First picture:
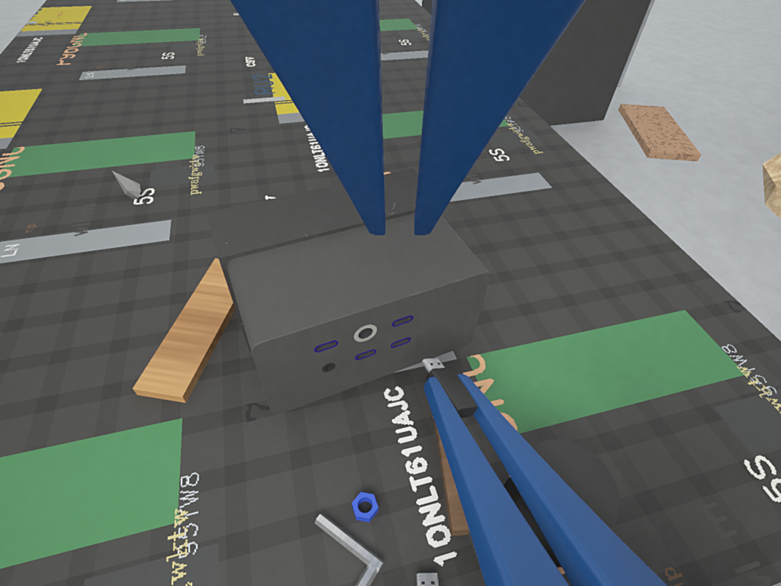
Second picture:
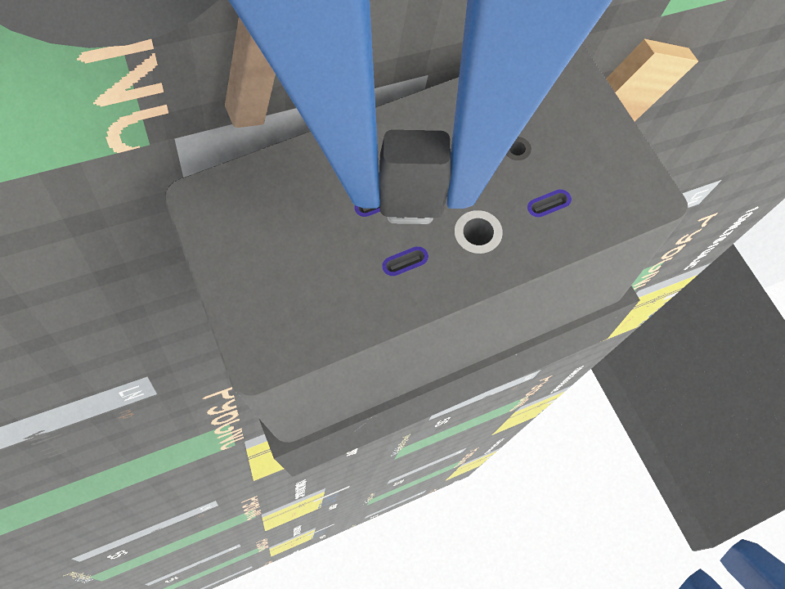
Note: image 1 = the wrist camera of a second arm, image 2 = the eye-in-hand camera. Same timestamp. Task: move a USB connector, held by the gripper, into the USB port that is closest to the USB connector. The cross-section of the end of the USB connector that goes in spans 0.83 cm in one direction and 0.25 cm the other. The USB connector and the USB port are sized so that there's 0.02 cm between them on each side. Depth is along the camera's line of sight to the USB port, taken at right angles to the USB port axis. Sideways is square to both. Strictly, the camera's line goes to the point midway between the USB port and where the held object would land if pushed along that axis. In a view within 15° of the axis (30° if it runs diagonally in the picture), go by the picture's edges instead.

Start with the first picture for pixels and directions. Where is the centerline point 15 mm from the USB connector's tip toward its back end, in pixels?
(449, 388)
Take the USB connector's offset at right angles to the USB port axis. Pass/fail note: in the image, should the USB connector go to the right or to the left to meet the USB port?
To the left
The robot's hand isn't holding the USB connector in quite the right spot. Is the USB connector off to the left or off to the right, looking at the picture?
It's off to the right.
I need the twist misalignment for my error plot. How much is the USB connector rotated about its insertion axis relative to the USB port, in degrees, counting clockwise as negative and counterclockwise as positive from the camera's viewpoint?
-24°
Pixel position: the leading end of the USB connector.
(430, 360)
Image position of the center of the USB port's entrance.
(402, 321)
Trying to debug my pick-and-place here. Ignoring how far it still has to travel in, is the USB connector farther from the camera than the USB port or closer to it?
Closer
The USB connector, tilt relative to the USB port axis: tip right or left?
left
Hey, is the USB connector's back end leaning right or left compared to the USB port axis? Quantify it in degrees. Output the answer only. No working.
3 deg right
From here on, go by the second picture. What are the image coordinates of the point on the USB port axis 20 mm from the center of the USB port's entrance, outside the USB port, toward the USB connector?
(405, 217)
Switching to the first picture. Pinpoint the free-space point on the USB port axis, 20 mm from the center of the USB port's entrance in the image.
(423, 356)
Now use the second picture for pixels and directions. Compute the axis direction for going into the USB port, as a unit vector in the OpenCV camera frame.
[0.01, 0.36, 0.93]
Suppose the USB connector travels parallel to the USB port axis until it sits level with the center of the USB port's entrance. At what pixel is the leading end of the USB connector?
(409, 272)
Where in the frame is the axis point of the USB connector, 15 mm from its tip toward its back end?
(413, 181)
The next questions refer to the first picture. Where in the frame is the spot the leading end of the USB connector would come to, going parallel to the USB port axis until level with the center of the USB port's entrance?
(403, 316)
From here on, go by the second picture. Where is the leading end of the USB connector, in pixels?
(410, 217)
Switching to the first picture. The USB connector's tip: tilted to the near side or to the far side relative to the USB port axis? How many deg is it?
5 deg to the far side
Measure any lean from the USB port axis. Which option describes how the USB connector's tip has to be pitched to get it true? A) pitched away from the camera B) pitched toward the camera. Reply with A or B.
B
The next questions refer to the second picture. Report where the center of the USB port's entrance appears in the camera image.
(405, 261)
